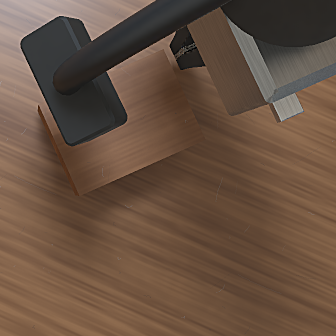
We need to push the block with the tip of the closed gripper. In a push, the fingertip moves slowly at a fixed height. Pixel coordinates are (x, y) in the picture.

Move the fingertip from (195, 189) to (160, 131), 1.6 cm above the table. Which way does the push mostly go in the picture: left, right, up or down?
up

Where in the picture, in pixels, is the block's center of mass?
(117, 124)

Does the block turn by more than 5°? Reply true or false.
true
